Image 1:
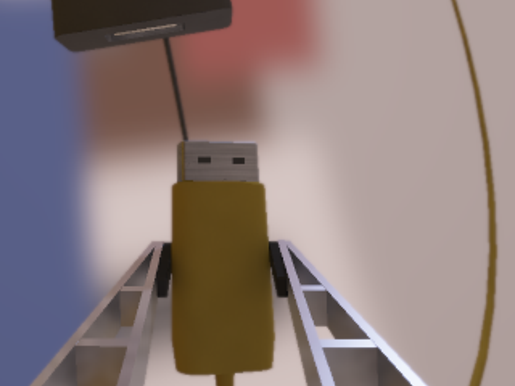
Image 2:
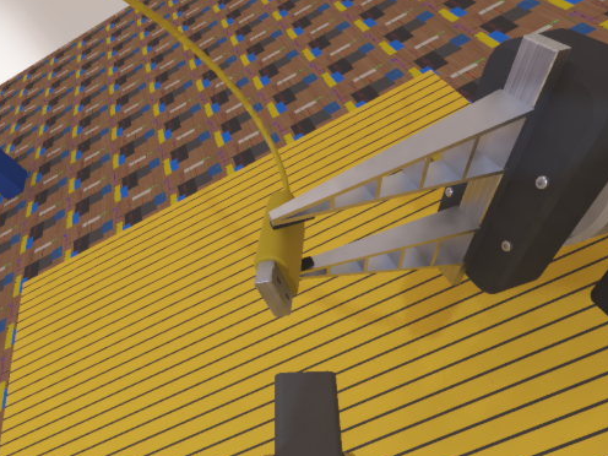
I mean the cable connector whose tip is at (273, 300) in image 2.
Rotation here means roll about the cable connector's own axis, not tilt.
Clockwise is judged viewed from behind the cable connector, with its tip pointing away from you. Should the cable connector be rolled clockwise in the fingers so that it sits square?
No
